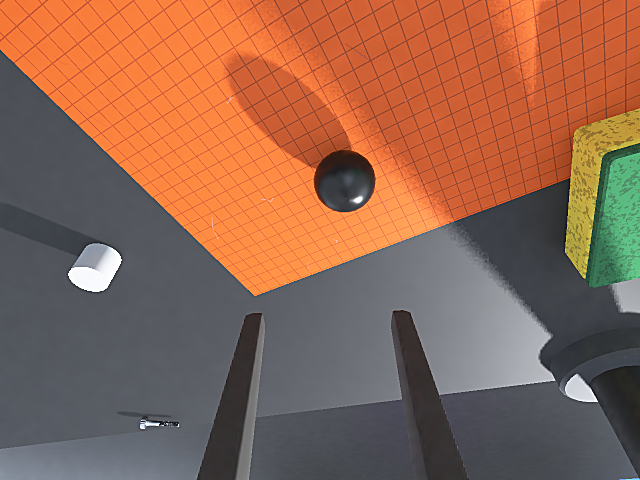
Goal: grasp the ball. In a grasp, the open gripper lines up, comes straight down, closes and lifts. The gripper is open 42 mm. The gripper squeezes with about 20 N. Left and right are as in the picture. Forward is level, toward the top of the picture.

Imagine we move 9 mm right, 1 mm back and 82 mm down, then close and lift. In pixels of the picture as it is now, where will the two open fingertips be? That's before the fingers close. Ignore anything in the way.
[301, 184] and [386, 182]

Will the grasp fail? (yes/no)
no

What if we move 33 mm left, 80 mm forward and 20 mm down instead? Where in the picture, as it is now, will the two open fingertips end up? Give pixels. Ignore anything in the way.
[90, 37] and [275, 31]

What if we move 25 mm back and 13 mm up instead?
[267, 393] and [387, 391]

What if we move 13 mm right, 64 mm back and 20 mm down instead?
[309, 365] and [396, 364]

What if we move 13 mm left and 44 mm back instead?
[243, 384] and [346, 382]

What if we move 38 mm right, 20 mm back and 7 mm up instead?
[374, 370] and [494, 367]

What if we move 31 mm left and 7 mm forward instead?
[164, 307] and [296, 304]
